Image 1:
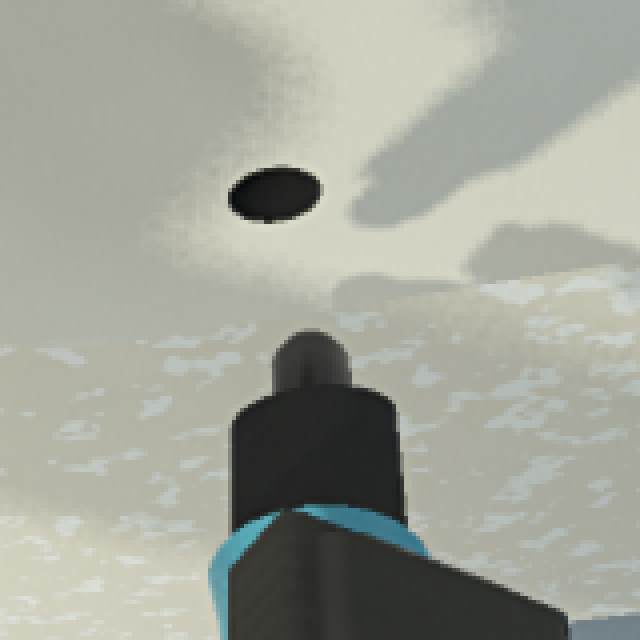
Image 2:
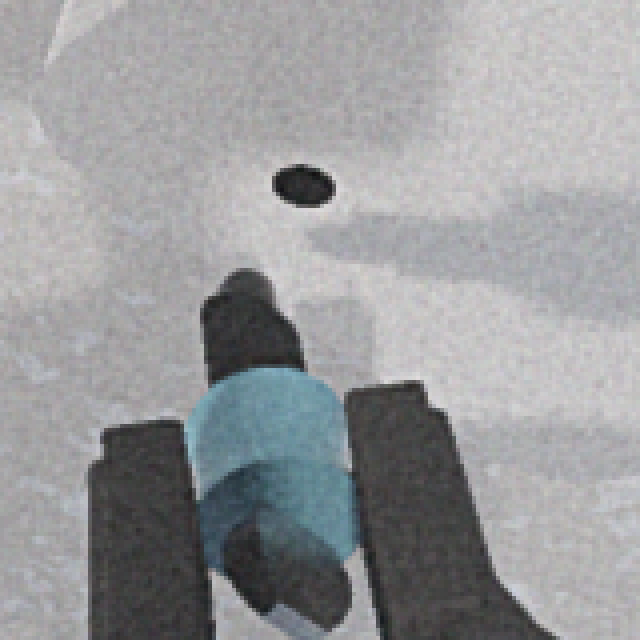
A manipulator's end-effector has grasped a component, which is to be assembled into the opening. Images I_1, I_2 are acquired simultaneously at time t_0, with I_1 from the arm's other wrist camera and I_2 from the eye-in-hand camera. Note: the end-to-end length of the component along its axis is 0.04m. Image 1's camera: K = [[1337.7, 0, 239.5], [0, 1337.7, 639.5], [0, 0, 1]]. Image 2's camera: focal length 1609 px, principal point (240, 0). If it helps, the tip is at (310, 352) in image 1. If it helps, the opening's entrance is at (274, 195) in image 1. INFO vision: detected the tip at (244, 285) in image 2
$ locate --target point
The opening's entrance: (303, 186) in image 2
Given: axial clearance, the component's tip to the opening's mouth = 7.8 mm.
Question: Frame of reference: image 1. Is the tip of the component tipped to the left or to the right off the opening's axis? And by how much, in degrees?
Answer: 3 deg right
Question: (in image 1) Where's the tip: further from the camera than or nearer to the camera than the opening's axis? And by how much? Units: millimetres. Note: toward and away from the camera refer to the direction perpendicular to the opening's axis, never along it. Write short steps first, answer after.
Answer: Image 1: tip at (310, 352), opening at (274, 195)
Image 2: tip at (244, 285), opening at (303, 186)
Let g be the gap along the axis, d the offset away from image 1's camera, and s the offset to the right in image 1
s ≈ 1.2 mm
In image 1 it looks 10.6 mm out along the axis: 0.83 g + 0.56 d = 10.6
In image 2 it looks -4.2 mm across the axis (right is positive): -0.68 d + 0.73 s = -4.2
Solving: g = 7.7 mm, d = 7.5 mm
Answer: 7.5 mm further
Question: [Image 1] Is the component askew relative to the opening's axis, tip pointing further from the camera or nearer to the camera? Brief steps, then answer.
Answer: If it were straight, the component would be seen about 62° from end-on
It's seen about 42° from end-on
Its rear end leans 62 - 42 = 20° nearer to the camera, so its tip points further from the camera
Answer: further
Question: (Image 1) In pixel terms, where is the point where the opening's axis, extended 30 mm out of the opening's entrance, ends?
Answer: (321, 632)
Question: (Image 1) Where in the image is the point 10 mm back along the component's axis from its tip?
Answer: (314, 458)
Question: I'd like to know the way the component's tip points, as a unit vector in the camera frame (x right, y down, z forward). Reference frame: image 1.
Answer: [0.00, -0.81, 0.58]
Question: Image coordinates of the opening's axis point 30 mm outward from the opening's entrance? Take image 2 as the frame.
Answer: (263, 465)
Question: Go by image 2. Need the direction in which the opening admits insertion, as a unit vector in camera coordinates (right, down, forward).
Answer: [0.14, -0.67, 0.73]
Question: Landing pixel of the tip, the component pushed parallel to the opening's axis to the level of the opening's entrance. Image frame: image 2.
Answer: (255, 222)
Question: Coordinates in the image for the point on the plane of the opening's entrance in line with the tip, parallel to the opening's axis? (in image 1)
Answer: (299, 254)
